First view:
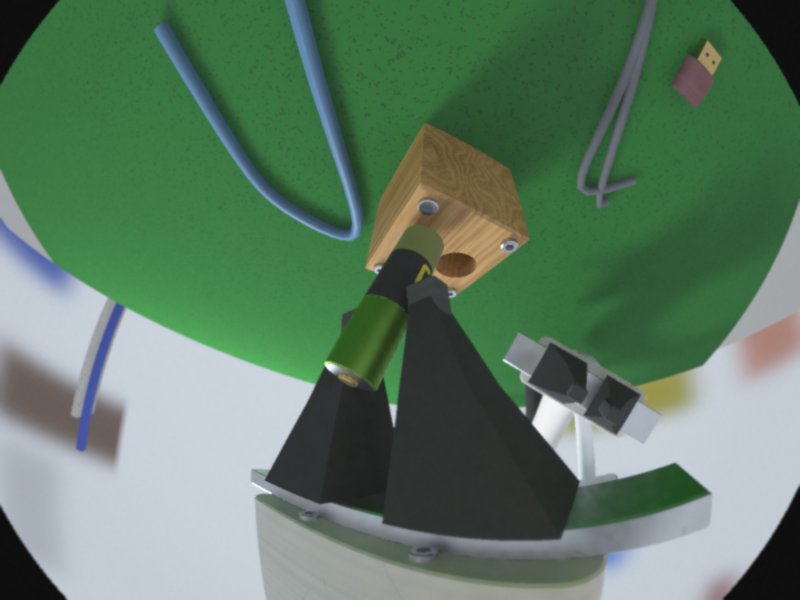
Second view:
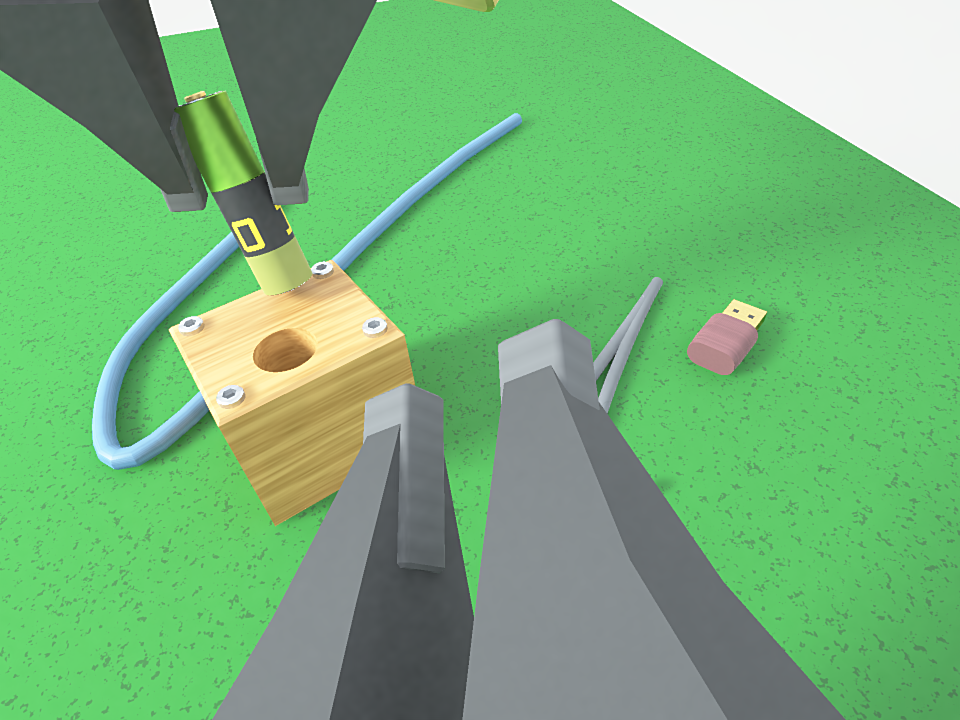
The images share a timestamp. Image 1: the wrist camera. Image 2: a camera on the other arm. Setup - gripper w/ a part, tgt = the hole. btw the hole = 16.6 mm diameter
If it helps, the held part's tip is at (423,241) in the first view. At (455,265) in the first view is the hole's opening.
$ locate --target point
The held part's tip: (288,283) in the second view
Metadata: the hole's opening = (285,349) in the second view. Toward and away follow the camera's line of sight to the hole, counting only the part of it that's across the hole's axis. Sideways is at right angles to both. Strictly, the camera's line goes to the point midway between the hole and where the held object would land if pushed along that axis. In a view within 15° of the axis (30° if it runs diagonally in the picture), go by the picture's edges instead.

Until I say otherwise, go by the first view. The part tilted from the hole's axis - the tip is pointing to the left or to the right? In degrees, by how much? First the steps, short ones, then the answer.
Tip at (423,241)
50 mm back along its center line: (349,378)
If it were straight, that would be at (411,398)
The difference has a component of 59.9 px to the left
At about 4.04 px/mm, that's 59.9 / 4.04 = 14.8 mm
Its tail end leans asin(14.8 / 50) = 17° that way, so its tip points to the right
So: right, 17°

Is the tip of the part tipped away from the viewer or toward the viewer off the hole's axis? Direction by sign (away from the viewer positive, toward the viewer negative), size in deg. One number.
7

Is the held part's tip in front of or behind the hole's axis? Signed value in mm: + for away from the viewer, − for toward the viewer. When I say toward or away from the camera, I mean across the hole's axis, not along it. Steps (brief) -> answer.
The first view: tip at (423,241), hole at (455,265)
The second view: tip at (288,283), hole at (285,349)
Let g be the gap along the axis, d the offset away from the first view's camera, and s the offset to the right in the first view
s ≈ -11.6 mm
In the first view it looks -8.2 mm out along the axis: 0.81 g + 0.59 d + 0.04 s = -8.2
In the second view it looks 16.7 mm out along the axis: 0.78 g - 0.4 d - 0.49 s = 16.7
Solving: g = 4.3 mm, d = -19.1 mm
So: -19.1
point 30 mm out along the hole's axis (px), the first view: (455,337)
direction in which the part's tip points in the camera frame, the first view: [0.41, -0.75, 0.51]
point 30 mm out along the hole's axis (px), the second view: (246,252)
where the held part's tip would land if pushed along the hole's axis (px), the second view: (293,296)
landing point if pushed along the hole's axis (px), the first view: (424,231)
